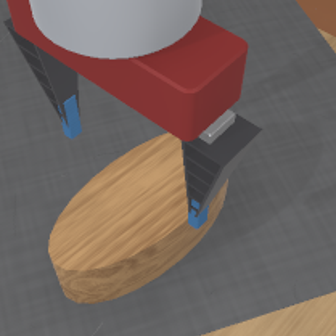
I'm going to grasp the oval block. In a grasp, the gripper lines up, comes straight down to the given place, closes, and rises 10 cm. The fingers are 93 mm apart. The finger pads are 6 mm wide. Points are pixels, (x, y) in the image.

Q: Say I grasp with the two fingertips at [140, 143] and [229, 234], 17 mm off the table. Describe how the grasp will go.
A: It's held firmly, and lifts cleanly.
